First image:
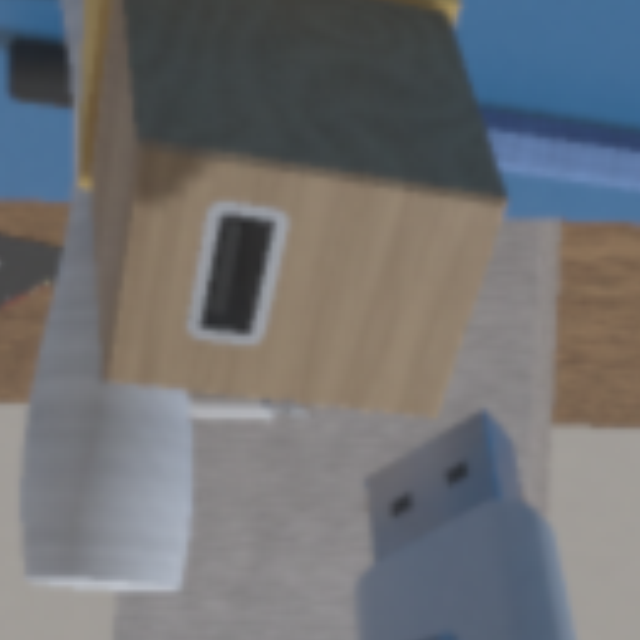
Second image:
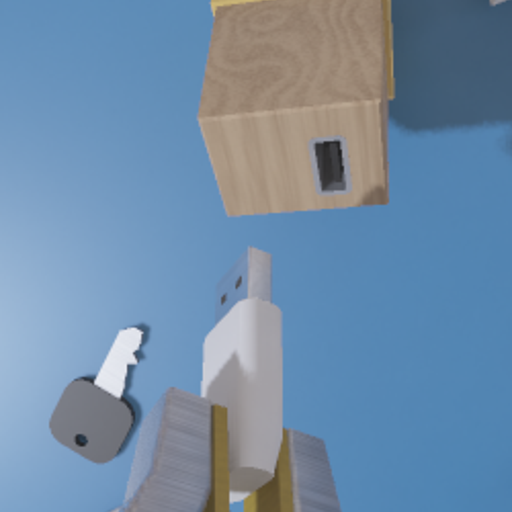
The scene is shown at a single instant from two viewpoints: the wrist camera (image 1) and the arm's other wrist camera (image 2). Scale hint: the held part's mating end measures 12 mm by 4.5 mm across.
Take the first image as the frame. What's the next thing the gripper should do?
Swing the held part's tail end 3.6° right, pivoting on its tip. Twist it 40.9° counterclockwise, as seen from its tail end. Shift the held part 14 mm left and 5 mm toward the camera. Then guide it straight in.
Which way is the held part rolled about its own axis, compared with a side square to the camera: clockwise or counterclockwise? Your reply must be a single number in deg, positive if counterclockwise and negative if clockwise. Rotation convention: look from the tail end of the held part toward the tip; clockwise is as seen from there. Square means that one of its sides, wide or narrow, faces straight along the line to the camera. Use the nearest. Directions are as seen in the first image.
28.3
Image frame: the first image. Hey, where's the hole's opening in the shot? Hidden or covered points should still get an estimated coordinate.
x=236, y=275
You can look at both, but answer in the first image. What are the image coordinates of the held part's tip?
x=438, y=458
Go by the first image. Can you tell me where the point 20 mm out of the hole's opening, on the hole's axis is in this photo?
x=258, y=427
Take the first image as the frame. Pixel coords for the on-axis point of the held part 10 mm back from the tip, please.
x=450, y=543
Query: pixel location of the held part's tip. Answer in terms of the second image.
x=243, y=269
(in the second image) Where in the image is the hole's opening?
x=330, y=166
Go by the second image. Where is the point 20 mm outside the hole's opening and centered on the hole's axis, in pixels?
x=327, y=250
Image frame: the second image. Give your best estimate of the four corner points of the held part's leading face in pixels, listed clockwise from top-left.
x=249, y=244, x=272, y=253, x=237, y=291, x=215, y=283
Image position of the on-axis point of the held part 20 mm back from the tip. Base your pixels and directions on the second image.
x=241, y=366
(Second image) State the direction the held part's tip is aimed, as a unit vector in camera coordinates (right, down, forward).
[0.03, -0.84, 0.53]
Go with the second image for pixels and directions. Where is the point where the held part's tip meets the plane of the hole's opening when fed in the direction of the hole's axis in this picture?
x=253, y=176
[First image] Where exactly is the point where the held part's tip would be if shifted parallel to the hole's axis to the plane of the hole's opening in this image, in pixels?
x=398, y=292
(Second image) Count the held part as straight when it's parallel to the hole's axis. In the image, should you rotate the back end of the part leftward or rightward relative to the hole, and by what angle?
Leftward, 3.8°
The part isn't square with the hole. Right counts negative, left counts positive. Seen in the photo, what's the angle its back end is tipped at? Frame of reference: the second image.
-3.8°
